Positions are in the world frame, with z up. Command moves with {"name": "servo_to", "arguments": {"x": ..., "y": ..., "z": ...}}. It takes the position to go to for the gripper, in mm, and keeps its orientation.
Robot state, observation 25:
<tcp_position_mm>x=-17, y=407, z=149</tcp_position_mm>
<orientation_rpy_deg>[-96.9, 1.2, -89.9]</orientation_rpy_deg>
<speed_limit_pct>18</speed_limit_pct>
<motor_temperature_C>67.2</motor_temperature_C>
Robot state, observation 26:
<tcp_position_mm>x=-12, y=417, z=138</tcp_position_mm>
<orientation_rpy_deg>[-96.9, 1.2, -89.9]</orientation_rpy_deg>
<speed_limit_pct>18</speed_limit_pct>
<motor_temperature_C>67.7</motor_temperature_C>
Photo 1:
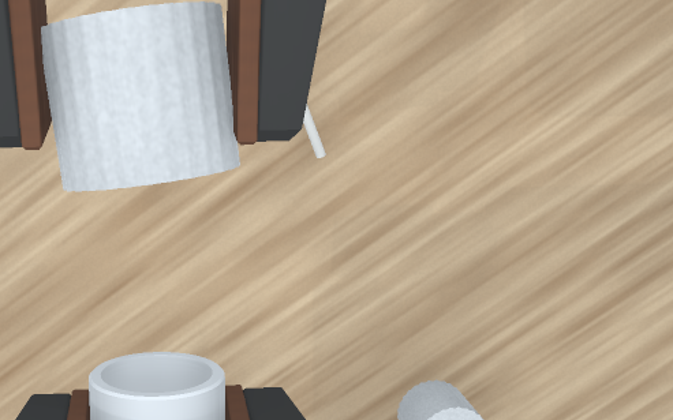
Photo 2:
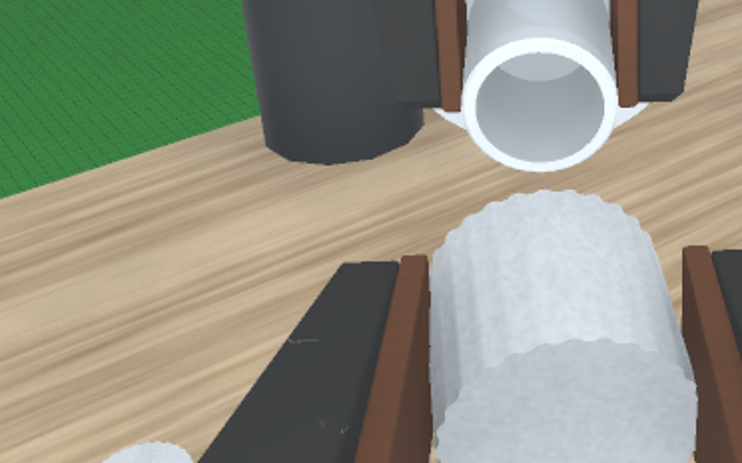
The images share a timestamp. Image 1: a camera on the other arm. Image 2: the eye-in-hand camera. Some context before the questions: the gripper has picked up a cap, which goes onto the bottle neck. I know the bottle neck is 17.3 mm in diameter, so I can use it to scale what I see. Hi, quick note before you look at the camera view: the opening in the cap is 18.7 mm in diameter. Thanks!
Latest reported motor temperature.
67.7 C
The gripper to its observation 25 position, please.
{"name": "servo_to", "arguments": {"x": -17, "y": 407, "z": 149}}
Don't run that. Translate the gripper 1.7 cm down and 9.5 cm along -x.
{"name": "servo_to", "arguments": {"x": -107, "y": 417, "z": 121}}
